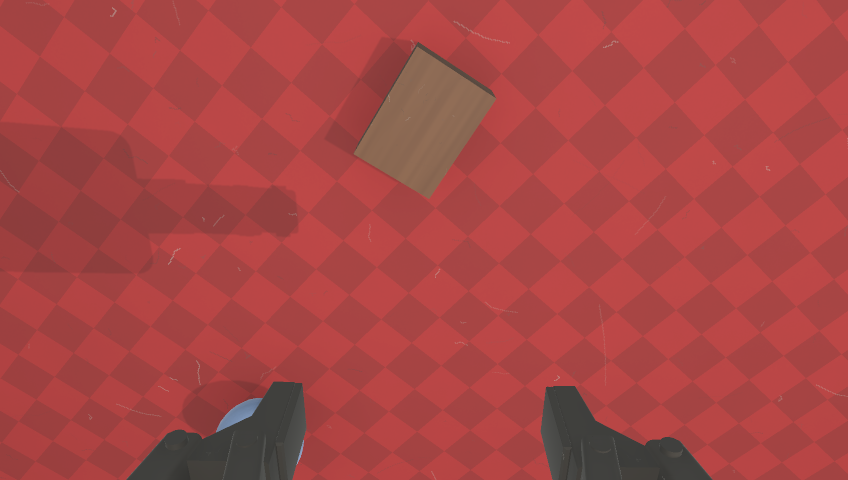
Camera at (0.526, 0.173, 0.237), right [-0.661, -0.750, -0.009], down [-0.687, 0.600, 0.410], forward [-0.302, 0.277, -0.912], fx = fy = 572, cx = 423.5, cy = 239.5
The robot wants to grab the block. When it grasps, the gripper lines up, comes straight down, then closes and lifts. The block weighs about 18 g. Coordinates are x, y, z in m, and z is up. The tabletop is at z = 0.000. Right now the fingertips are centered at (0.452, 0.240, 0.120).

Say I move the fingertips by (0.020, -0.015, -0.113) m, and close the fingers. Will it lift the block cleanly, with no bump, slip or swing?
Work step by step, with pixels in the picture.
Open fingertips: (348, 176) and (494, 178)
Their height above the table: 0.007 m
Way in: clear.
The fingers overlap it by 0.011 m from their tips.
They meet a corner or a slope.
That's too steep for friction to hold.
Answer: No
